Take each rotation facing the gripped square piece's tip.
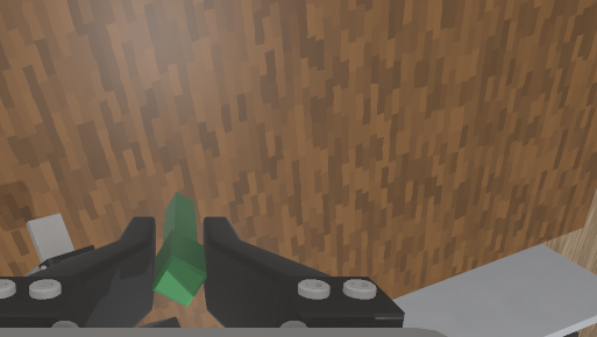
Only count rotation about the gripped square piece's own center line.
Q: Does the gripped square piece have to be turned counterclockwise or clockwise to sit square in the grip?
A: clockwise
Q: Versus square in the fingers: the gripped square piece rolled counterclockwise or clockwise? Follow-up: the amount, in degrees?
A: 29.4 degrees counterclockwise
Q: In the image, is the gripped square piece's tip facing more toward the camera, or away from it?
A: away
